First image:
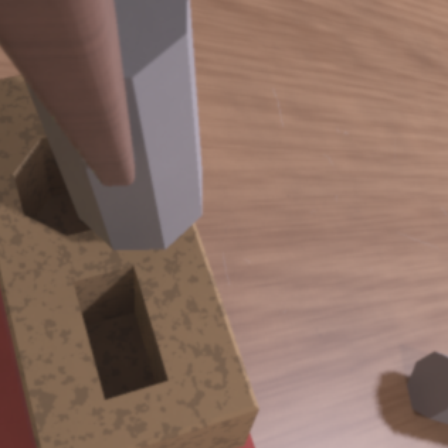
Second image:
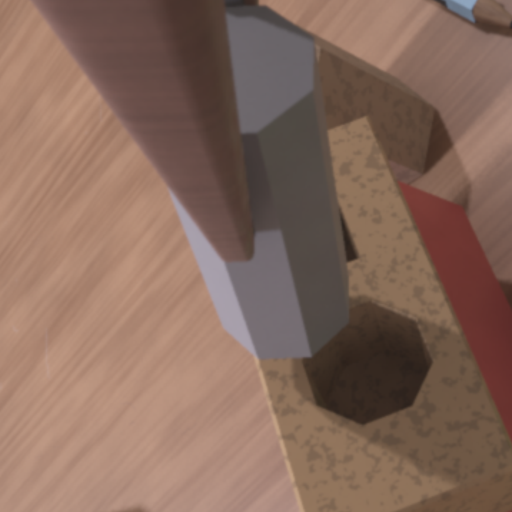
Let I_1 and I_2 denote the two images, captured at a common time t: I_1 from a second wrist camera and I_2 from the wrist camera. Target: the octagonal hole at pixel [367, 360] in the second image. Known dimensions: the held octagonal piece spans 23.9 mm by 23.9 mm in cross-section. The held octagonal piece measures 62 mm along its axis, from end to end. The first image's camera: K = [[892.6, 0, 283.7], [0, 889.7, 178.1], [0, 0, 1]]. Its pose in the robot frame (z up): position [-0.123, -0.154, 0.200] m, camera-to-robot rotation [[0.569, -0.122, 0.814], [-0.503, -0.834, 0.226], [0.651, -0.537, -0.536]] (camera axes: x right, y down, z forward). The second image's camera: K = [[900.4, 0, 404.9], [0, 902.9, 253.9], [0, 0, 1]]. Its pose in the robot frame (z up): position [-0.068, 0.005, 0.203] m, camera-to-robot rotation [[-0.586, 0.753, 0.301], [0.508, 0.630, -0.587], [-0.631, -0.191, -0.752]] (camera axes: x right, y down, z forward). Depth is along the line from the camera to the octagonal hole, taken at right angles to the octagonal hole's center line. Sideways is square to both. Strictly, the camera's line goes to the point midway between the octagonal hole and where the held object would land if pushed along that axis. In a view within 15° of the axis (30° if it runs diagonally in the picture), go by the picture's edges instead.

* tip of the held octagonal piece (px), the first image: (141, 193)
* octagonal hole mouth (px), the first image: (77, 180)
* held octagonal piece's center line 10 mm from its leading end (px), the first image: (136, 171)
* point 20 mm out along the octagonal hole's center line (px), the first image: (70, 129)
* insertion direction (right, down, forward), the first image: [-0.14, 0.49, 0.86]
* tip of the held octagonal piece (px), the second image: (287, 302)
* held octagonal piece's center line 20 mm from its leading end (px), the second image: (271, 244)
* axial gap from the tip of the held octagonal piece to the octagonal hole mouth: 11 mm
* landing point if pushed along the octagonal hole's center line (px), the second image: (299, 326)
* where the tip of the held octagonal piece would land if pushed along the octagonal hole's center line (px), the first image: (141, 218)
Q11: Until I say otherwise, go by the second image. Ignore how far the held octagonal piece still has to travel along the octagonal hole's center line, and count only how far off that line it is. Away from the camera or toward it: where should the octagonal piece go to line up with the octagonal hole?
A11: Toward it
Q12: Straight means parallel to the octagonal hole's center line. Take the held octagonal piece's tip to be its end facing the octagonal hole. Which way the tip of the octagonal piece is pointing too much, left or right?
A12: It points too much to the left.
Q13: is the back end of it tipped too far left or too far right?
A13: right
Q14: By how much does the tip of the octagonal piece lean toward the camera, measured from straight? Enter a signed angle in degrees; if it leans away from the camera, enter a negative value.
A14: 2°
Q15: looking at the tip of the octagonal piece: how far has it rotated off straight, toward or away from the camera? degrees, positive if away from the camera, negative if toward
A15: -2°
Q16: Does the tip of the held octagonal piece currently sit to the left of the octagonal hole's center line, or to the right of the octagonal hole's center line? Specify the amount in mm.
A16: 10 mm left
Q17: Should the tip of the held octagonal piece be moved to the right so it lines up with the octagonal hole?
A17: yes
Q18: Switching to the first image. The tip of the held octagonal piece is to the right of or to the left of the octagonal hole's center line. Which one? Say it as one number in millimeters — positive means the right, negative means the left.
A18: 13
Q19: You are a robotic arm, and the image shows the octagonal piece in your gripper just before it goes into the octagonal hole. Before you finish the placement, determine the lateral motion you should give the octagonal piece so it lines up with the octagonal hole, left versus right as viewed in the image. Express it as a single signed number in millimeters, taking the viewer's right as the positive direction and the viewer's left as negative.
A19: -13 mm
